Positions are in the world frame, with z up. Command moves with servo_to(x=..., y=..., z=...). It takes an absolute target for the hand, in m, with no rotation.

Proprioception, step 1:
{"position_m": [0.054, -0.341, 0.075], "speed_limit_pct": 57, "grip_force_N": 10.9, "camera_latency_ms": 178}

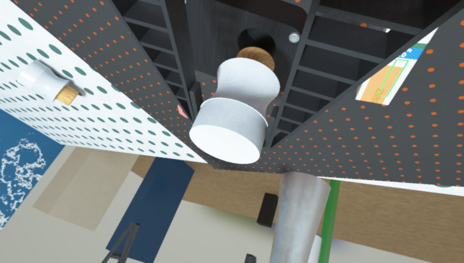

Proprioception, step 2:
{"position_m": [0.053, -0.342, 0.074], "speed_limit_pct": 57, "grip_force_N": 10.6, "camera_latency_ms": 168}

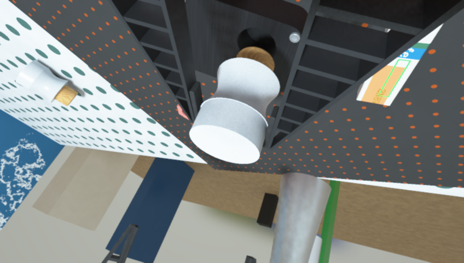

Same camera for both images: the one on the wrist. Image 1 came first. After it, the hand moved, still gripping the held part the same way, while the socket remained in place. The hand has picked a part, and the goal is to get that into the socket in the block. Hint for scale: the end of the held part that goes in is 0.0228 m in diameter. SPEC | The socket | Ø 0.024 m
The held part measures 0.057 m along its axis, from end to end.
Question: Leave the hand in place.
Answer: servo_to(x=0.053, y=-0.342, z=0.074)
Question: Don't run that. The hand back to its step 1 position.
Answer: servo_to(x=0.054, y=-0.341, z=0.075)
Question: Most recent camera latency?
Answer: 168 ms
